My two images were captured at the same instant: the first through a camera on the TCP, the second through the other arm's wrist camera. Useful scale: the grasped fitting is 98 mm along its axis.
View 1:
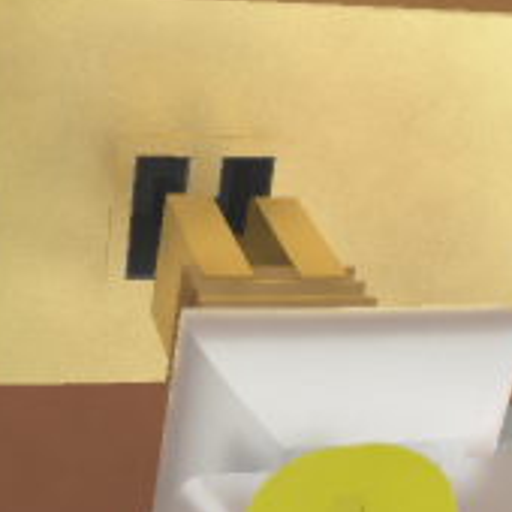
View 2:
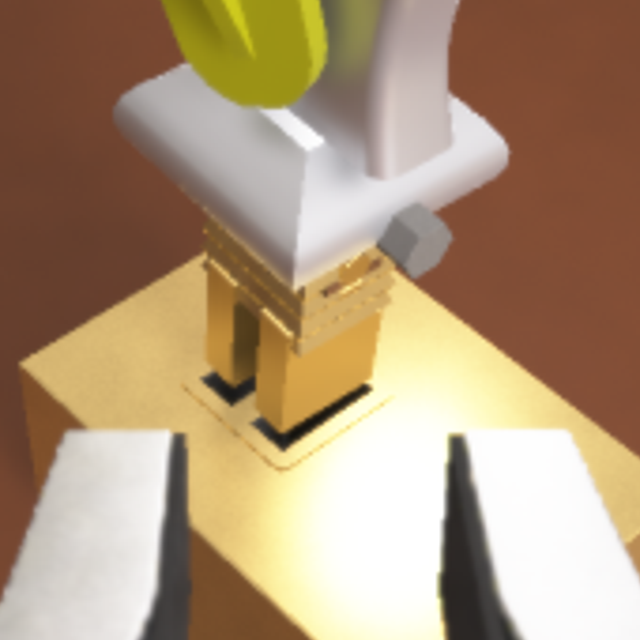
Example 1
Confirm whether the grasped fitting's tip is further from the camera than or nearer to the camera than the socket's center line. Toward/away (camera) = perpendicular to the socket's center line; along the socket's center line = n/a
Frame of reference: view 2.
nearer
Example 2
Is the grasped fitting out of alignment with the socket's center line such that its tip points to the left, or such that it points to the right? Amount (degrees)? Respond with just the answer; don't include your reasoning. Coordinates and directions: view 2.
left, 2°
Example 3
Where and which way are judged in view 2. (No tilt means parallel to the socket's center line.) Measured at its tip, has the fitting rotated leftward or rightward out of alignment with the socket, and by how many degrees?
Leftward, 2°
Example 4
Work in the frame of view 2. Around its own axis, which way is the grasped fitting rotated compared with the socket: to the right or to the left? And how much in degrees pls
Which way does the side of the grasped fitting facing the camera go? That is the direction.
left, 2°
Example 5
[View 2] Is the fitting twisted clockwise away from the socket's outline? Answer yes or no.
Yes
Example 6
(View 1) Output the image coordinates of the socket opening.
(199, 219)
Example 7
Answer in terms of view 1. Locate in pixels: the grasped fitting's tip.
(221, 252)
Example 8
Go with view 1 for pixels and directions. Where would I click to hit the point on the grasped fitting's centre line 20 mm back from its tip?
(255, 320)
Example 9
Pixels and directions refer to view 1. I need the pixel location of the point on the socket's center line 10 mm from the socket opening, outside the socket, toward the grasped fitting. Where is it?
(212, 250)
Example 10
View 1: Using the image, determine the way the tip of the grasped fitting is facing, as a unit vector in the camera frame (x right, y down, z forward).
[-0.34, -0.32, 0.88]
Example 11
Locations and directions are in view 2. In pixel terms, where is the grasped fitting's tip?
(288, 372)
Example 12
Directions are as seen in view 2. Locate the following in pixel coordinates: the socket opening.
(287, 384)
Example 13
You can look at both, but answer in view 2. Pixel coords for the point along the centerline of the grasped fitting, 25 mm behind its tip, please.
(297, 271)
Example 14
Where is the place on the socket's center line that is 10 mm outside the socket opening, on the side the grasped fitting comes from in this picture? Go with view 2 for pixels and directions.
(289, 346)
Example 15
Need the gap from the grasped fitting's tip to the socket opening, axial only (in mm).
6.7 mm
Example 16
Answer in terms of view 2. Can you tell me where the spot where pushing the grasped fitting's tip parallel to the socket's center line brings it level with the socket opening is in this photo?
(286, 397)
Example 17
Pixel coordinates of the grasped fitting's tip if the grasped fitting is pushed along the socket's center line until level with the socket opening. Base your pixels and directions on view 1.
(212, 231)
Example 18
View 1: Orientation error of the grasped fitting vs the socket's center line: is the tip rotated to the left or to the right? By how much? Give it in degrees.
left, 2°
